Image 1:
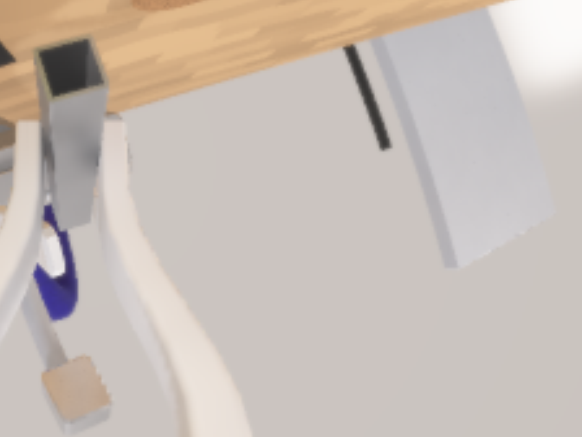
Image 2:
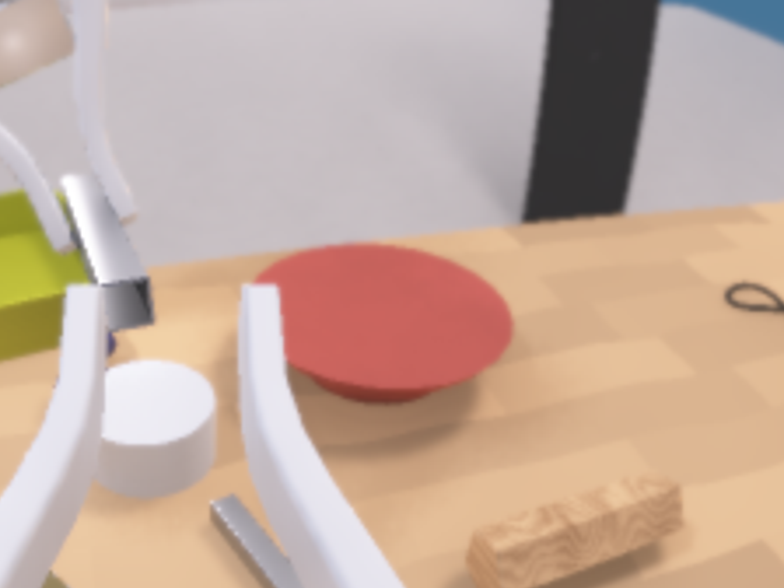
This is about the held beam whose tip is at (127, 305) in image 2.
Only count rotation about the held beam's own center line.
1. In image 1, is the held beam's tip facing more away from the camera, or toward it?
away
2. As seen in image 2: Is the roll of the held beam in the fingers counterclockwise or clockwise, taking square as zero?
clockwise
